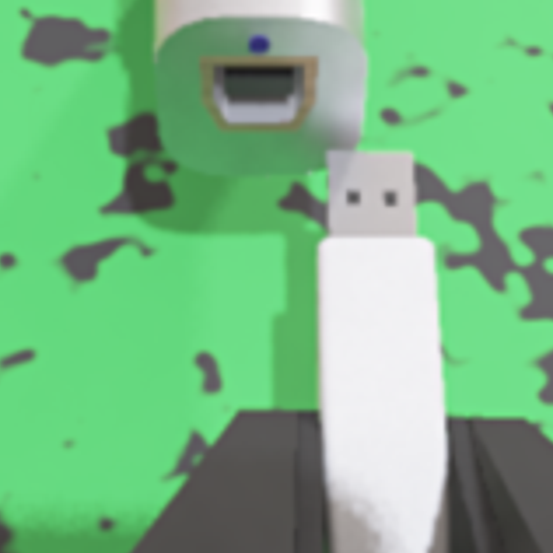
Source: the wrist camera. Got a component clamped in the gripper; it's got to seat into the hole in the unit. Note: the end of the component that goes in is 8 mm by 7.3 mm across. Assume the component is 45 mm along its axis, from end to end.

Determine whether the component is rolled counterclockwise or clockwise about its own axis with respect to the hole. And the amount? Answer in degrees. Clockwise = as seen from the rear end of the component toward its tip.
0°
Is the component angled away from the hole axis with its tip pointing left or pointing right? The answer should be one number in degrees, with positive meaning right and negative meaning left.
1
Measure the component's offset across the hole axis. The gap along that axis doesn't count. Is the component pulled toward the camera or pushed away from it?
pushed
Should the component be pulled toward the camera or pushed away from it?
pulled
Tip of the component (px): (367, 173)
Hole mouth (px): (259, 93)
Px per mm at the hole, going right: 10.9
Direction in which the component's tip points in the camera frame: [-0.04, -0.86, 0.51]
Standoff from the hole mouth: 1 mm
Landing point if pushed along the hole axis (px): (367, 163)
